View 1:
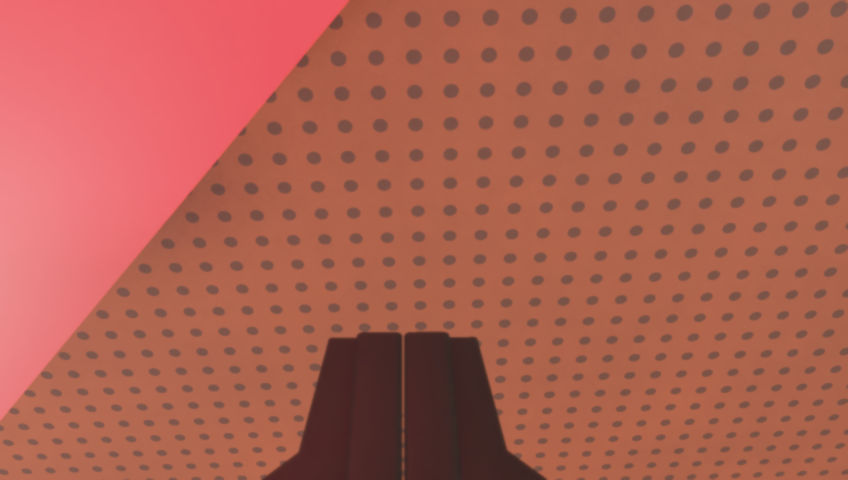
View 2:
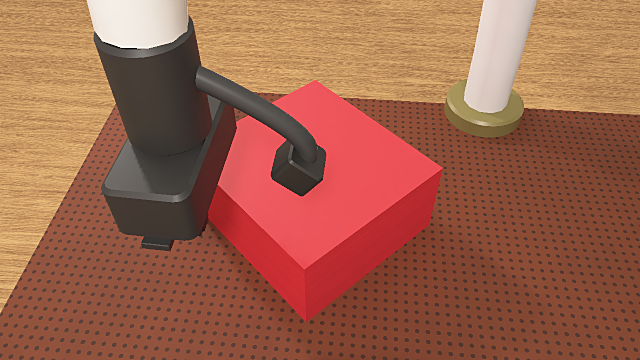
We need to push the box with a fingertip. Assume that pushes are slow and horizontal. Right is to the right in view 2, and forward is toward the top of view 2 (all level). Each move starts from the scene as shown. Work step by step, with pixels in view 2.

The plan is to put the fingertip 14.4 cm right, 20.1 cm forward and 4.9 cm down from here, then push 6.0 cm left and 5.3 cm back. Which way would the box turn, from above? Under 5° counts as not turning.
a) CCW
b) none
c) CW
Center of mass: (311, 189)
Path: (362, 108) to (307, 141)
Looking along the push, its line passes 5.6 cm right of the center of mass.
Pushing on the right turns it counterclockwise.
Answer: a

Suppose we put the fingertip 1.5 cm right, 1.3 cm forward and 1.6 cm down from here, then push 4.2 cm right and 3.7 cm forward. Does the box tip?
Center of mass: (311, 189)
Path: (220, 223) to (274, 190)
The push is 7.0 cm up, and the edge of the base is 8.0 cm past the center of mass.
Tipping takes table friction over about 1.1, and most tables have less.
Answer: No.
